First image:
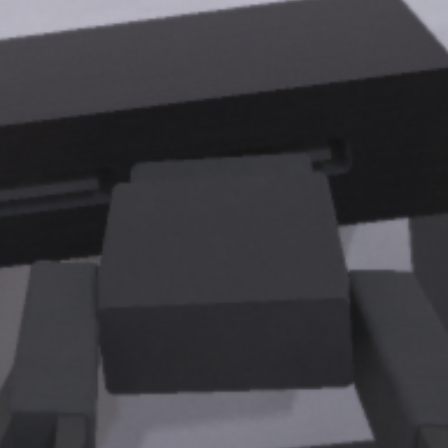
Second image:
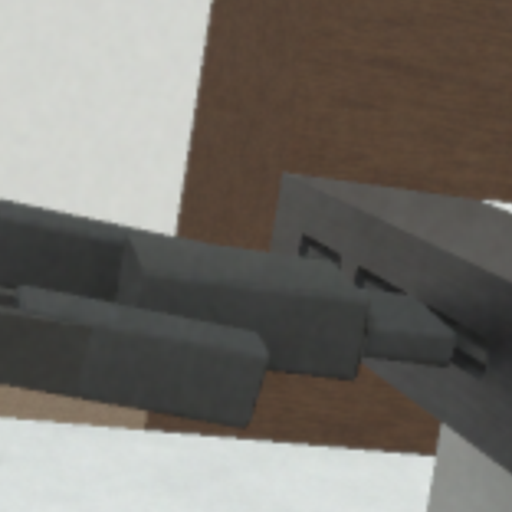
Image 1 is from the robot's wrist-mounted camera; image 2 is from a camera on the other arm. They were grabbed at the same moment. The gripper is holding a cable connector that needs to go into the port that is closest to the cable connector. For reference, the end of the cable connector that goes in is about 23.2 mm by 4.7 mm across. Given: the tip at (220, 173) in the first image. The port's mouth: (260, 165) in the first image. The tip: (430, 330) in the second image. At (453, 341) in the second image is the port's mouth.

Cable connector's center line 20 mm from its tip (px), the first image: (222, 251)
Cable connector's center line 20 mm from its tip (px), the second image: (277, 310)
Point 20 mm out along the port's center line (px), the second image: (299, 324)
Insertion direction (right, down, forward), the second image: [0.94, 0.12, 0.32]
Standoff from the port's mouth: 1 mm
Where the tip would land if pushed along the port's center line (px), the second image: (439, 331)
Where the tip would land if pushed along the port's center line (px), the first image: (219, 169)

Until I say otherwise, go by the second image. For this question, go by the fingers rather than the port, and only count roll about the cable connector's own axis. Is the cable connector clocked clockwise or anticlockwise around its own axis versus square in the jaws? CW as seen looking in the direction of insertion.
Anticlockwise

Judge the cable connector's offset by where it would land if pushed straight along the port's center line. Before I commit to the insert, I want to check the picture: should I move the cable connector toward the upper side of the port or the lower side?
Move it toward the lower side in the picture.

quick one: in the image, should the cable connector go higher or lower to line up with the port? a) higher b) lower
b

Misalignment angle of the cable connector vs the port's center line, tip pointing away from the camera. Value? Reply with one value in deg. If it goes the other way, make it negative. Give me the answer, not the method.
-5

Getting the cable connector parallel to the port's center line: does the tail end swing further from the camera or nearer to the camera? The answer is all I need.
Nearer

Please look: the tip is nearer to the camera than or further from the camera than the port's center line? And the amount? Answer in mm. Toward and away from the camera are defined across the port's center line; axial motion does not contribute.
Further, 5 mm

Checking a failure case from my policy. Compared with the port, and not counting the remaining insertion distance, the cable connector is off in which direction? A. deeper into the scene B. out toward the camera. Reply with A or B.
A
